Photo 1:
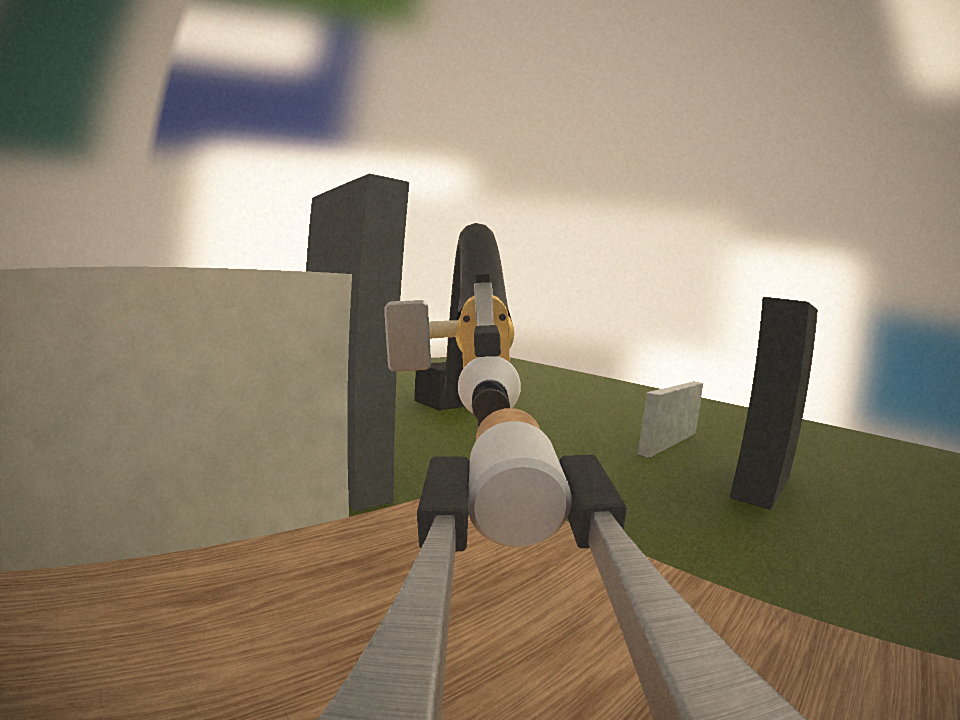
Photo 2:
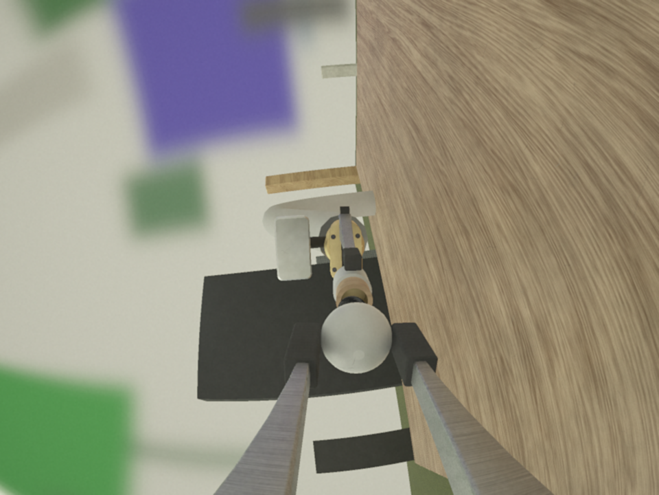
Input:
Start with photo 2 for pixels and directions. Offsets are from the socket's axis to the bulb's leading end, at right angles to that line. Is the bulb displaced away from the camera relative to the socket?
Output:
No
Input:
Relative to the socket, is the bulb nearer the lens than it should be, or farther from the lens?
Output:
Nearer
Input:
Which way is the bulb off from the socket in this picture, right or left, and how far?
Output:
Left, 2 mm
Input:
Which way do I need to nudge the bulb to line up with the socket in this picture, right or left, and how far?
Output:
Right, 2 mm
